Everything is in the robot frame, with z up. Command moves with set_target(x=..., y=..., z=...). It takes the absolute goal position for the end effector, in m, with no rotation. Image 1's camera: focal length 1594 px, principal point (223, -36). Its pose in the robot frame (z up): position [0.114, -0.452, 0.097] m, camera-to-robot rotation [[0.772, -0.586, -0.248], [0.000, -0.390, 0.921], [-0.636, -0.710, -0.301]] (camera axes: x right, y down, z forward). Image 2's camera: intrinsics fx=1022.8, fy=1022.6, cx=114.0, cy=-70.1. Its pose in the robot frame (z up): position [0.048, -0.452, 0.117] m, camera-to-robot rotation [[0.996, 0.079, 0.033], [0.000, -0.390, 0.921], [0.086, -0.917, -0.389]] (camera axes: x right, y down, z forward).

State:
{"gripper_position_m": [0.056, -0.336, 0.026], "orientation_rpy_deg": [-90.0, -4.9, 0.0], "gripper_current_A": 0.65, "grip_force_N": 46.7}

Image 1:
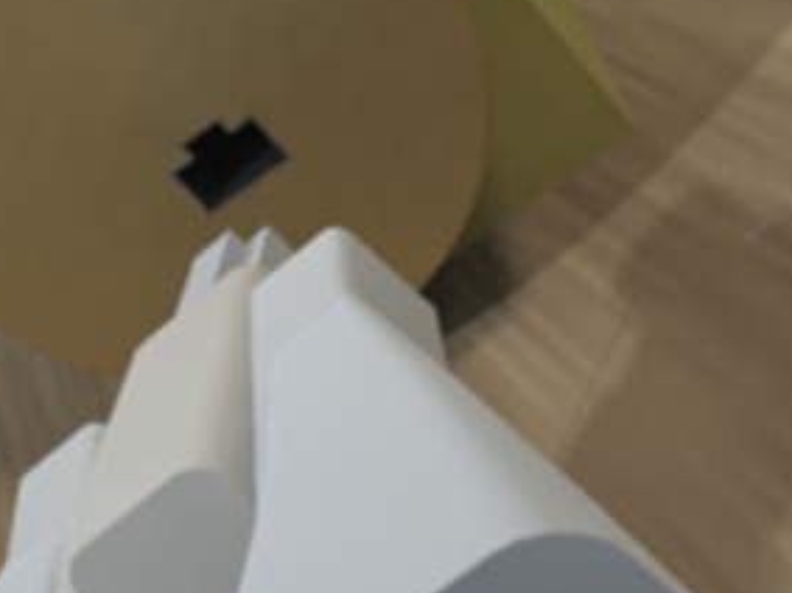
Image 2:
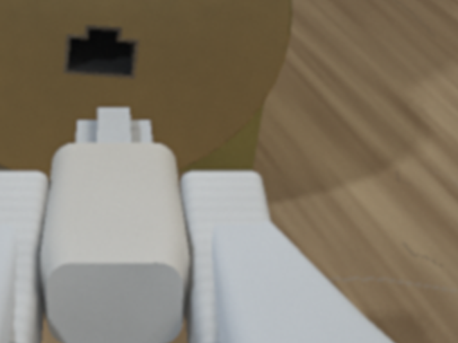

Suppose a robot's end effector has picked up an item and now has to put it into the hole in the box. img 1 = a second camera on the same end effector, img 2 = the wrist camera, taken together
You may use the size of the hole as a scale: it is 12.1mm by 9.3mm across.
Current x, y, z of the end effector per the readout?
[0.056, -0.336, 0.026]
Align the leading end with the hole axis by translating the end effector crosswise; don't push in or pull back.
set_target(x=0.054, y=-0.336, z=0.026)
